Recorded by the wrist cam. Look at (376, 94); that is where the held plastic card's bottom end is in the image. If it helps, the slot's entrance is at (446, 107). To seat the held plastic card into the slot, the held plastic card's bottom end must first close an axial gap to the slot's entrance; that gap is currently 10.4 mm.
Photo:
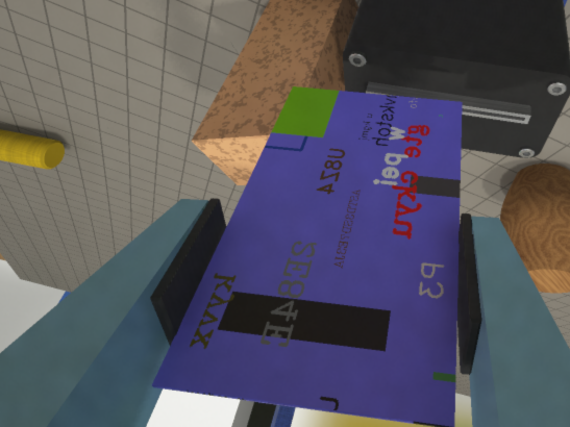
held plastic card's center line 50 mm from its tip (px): (343, 230)
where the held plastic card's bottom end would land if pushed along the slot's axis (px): (382, 71)
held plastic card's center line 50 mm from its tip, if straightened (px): (338, 244)
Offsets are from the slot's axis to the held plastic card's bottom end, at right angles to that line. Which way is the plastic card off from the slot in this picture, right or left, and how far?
Left, 24 mm
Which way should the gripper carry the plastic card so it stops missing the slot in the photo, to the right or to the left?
It should carry it to the right.
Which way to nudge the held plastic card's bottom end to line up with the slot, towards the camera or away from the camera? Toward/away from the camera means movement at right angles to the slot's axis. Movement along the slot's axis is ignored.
away
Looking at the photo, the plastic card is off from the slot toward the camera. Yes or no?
Yes
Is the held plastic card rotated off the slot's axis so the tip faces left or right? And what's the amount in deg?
left, 1°
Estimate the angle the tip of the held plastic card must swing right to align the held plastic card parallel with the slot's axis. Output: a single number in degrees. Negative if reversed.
+1
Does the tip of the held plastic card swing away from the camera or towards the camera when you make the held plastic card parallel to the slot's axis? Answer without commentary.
towards
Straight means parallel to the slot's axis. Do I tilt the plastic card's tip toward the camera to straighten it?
Yes.
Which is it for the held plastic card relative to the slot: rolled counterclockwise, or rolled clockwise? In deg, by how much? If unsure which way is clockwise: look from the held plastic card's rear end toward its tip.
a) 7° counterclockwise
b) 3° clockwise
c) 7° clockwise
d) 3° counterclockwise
d
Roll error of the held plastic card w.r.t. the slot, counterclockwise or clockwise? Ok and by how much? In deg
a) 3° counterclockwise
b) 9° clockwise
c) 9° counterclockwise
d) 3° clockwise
a
